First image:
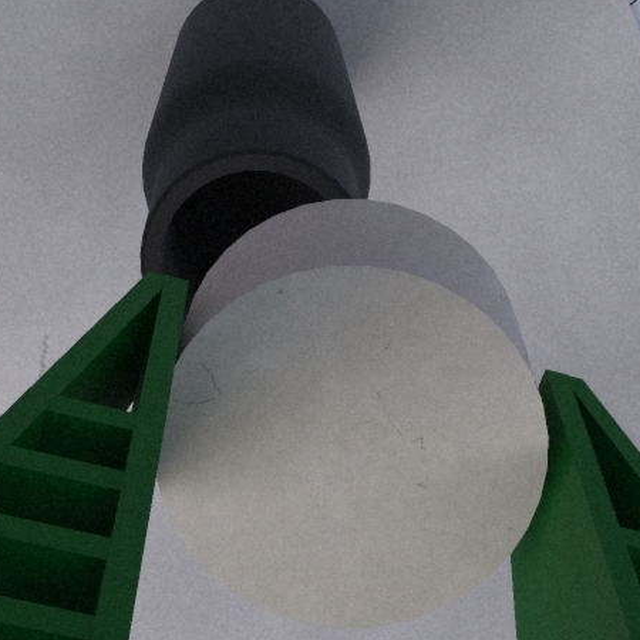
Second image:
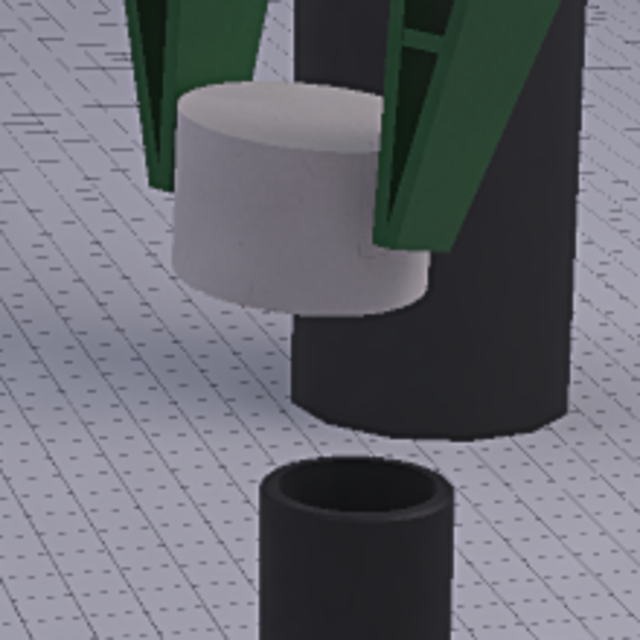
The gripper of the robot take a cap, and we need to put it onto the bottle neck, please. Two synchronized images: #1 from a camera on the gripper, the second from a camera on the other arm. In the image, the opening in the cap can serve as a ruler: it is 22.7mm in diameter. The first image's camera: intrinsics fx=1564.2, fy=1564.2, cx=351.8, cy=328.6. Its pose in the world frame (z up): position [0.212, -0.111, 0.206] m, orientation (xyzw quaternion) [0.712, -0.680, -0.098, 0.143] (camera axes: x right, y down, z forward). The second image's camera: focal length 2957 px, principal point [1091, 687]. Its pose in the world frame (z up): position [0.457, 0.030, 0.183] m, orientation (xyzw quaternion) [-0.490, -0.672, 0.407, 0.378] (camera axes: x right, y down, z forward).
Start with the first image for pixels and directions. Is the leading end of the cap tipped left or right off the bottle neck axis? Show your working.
Leading end at [351, 363]
10 mm back along its center line: [351, 410]
If it were straight, that would be at [358, 412]
The difference has a component of 7.5 px left
At about 13.62 px/mm, that's 7.5 / 13.62 = 0.6 mm
Its rear end leans asin(0.6 / 10) = 3° that way, so its leading end points right
Final answer: Right

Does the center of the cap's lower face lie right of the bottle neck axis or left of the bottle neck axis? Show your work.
Leading end at [351, 363], bottle neck at [256, 262]
Gap along the axis ≈ 22.6 mm
Pushed straight on, it lands at [338, 276]
Its miss has a component of 81.0 px right
Scale that way ≈ 10.79 px/mm
Offset = 81.0 / 10.79 = 7.5 mm
Final answer: Right

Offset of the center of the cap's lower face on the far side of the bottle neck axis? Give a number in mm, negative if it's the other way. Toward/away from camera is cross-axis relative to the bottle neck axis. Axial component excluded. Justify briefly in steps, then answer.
The first image: leading end at [351, 363], bottle neck at [256, 262]
The second image: leading end at [300, 276], bottle neck at [358, 485]
Let g be the gap along the axis, d the offset away from the first image's camera, and s the offset to the right in the first image
s ≈ 7.5 mm
In the first image it looks 7.9 mm out along the axis: 0.3 g + 0.95 d - 0.08 s = 7.9
In the second image it looks 22.7 mm out along the axis: 0.94 g + 0.32 d + 0.11 s = 22.7
Solving: g = 22.7 mm, d = 1.8 mm
Final answer: 1.8

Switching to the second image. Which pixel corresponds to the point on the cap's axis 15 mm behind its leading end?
[308, 143]

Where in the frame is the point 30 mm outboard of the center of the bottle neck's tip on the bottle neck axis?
[362, 223]

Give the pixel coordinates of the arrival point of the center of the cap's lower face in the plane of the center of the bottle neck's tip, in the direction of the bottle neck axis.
[299, 470]

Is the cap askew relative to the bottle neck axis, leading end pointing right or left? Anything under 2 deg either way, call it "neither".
Left

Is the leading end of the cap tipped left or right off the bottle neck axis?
Left

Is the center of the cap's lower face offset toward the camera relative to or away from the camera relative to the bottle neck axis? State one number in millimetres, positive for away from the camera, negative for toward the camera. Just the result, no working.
4.4
